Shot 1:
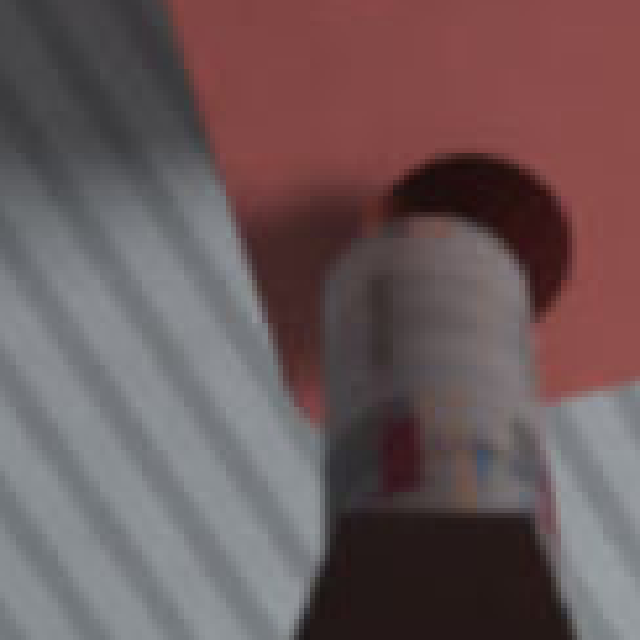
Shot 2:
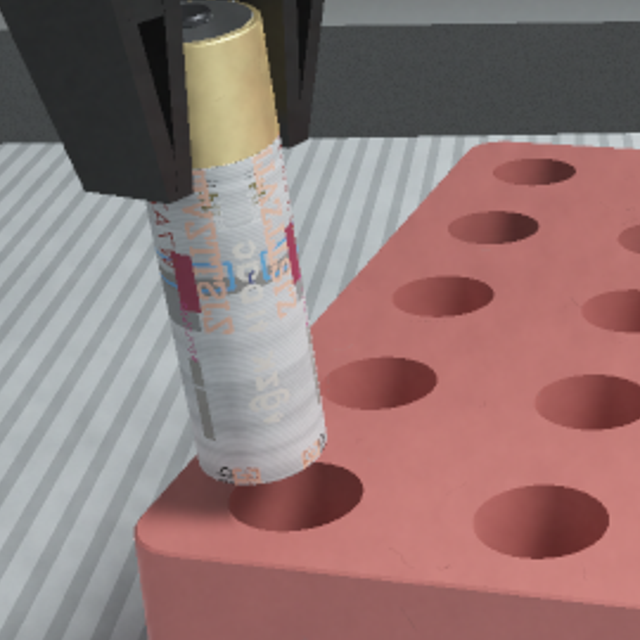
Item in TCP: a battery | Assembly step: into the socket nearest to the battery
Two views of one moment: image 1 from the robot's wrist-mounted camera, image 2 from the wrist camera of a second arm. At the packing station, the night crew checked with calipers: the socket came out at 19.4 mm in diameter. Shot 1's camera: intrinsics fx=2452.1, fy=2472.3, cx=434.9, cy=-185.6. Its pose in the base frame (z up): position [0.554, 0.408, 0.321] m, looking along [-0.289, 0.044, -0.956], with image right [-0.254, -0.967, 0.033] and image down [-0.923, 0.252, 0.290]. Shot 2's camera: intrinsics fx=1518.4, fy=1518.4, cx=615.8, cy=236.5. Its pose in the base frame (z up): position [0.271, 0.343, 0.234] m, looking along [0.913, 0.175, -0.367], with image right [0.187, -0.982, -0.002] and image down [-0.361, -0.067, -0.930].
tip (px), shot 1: (424, 302)
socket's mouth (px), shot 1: (467, 250)
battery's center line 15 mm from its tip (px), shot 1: (431, 406)
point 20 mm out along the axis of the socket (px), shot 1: (478, 360)
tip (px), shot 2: (263, 448)
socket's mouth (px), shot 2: (296, 495)
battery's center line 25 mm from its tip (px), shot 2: (236, 298)
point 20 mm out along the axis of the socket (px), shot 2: (285, 372)
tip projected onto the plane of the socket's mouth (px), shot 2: (267, 492)
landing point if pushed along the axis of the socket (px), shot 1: (422, 263)
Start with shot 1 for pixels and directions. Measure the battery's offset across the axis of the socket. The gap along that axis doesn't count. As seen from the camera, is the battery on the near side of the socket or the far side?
far
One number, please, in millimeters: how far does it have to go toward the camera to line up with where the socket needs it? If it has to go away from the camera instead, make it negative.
+0.9 mm
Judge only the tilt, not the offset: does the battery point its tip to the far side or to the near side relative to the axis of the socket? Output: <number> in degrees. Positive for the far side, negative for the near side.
-6.5
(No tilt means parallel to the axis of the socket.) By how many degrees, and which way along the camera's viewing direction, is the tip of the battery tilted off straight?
6.5° toward the camera
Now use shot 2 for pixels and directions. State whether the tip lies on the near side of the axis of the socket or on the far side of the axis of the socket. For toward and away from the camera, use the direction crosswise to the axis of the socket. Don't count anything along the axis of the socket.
far side
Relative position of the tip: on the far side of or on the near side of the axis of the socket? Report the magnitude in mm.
1.7 mm to the far side
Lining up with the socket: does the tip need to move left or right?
right
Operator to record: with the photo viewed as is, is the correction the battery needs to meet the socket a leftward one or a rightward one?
Rightward
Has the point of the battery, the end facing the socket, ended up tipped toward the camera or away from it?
Away from it
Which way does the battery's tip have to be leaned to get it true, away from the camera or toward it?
Toward
